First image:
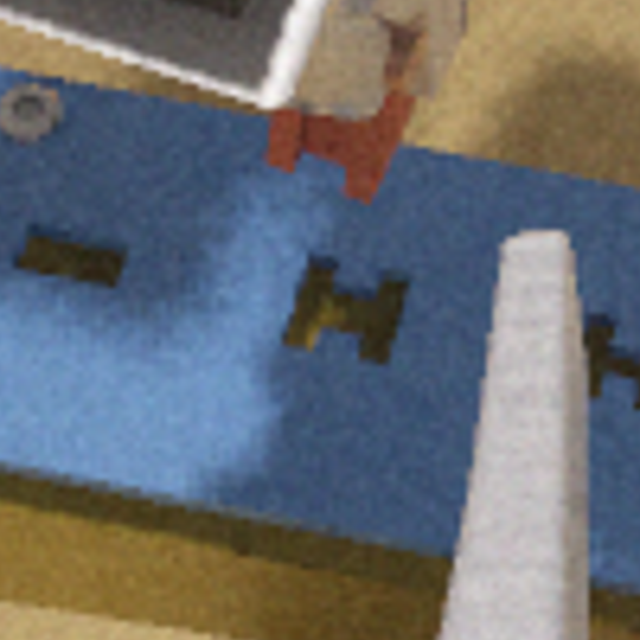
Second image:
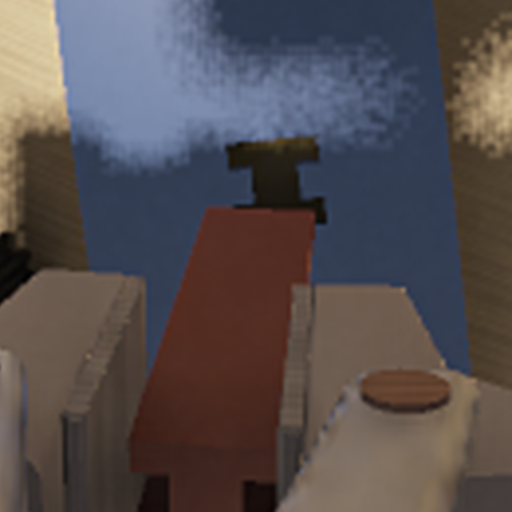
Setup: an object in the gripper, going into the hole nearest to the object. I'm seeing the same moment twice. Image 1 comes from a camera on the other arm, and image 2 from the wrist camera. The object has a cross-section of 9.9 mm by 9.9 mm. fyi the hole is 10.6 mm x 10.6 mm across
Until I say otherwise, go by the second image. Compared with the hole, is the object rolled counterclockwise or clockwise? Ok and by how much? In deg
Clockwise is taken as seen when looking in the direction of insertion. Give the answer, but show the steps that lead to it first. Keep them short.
Across its tip, its midline runs from [206, 255] to [313, 260]
Matched to the hole, that would run from [207, 261] to [313, 253]
So it's rolled about 8° clockwise
Answer: 8° clockwise

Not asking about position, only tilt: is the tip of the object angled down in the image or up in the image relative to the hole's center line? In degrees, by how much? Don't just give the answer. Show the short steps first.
Tip at [260, 258]
30 mm back along its center line: [223, 424]
If it were straight, that would be at [233, 377]
The difference has a component of 49.3 px down in the image
At about 12.58 px/mm, that's 49.3 / 12.58 = 3.9 mm
Its back end leans asin(3.9 / 30) = 7° that way, so its tip points up in the image
Answer: 7° up

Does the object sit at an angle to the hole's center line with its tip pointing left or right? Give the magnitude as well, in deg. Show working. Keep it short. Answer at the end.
Tip at [260, 258]
30 mm back along its center line: [223, 424]
If it were straight, that would be at [233, 377]
The difference has a component of 11.7 px left
At about 14.0 px/mm, that's 11.7 / 14.0 = 0.8 mm
Its back end leans asin(0.8 / 30) = 2° that way, so its tip points right
Answer: 2° right
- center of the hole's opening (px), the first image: [347, 308]
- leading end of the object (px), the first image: [339, 139]
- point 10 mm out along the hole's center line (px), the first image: [344, 254]
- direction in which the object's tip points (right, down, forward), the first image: [-0.19, 0.49, 0.85]
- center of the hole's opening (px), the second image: [275, 184]
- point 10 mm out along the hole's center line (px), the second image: [271, 206]
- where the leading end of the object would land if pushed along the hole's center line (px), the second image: [276, 184]
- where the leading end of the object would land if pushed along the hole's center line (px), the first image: [347, 307]
